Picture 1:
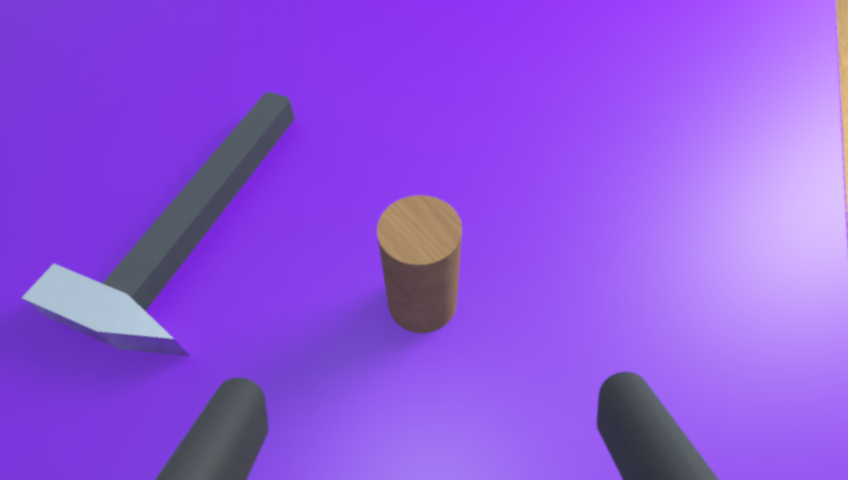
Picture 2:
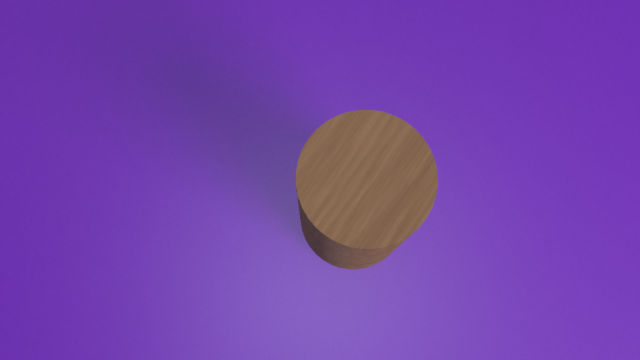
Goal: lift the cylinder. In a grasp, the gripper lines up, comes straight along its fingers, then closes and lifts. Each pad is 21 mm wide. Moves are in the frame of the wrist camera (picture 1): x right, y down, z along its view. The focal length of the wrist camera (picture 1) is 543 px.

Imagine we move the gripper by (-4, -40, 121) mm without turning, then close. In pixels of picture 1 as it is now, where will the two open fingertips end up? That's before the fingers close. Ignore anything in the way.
(329, 251) and (509, 248)

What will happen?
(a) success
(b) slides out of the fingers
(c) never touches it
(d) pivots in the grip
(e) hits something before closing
a
